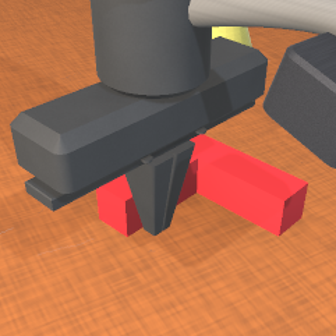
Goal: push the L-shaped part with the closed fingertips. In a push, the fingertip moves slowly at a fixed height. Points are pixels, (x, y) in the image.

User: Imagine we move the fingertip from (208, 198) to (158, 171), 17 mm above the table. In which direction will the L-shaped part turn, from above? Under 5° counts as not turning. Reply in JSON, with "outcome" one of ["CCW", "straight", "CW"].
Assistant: {"outcome": "CW"}
